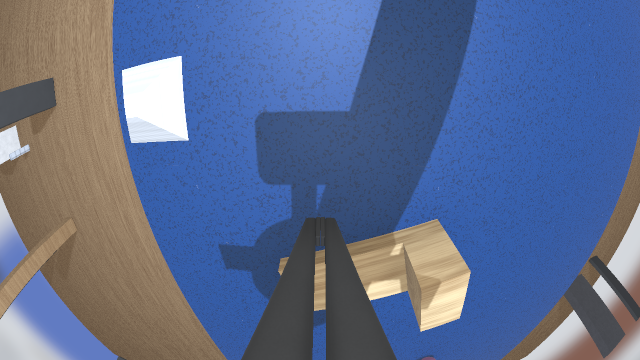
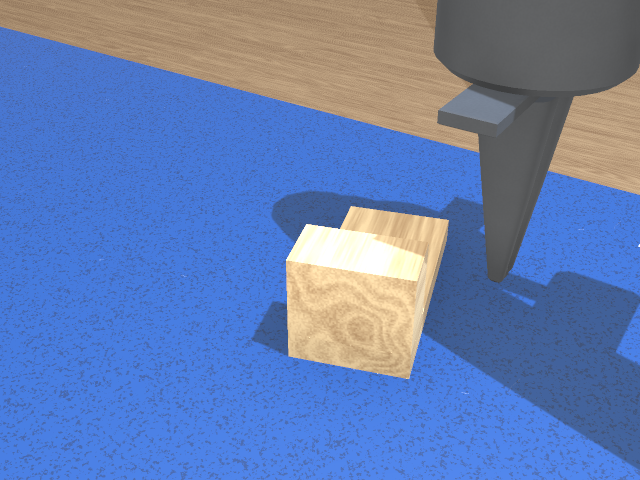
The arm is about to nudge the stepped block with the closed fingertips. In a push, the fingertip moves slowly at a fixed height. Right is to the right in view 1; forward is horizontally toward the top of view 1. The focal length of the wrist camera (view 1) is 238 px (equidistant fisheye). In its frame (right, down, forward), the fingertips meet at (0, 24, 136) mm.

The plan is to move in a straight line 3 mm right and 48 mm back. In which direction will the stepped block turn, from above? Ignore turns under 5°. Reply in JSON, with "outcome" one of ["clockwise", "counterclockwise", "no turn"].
{"outcome": "counterclockwise"}
